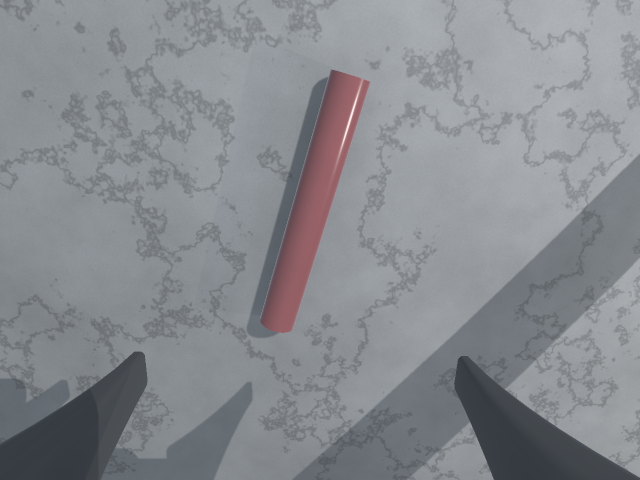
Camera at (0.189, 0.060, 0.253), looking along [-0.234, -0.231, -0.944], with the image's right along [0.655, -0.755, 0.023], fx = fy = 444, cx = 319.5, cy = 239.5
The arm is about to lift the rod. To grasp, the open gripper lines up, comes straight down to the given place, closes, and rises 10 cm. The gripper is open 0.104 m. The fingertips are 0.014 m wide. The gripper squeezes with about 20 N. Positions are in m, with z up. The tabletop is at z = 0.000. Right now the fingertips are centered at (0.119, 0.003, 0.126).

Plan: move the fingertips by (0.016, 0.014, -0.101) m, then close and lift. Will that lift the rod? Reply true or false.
false
